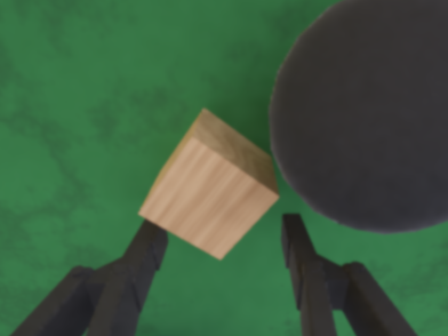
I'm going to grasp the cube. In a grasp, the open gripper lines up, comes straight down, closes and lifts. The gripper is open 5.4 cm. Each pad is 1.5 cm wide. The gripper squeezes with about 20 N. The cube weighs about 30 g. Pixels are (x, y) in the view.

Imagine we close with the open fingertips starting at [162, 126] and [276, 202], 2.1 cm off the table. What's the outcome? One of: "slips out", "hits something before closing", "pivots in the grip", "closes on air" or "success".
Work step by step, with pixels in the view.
Way in: clear.
The fingers overlap it by 1.5 cm from their tips.
Width at the pads: 3.6 cm
Once gripped, the pads press on it head-on.
Weight: about 30 g
Center of mass: [212, 182], 0.9 cm horizontally from the middle of where it's gripped
The pads can hold that.
Answer: success
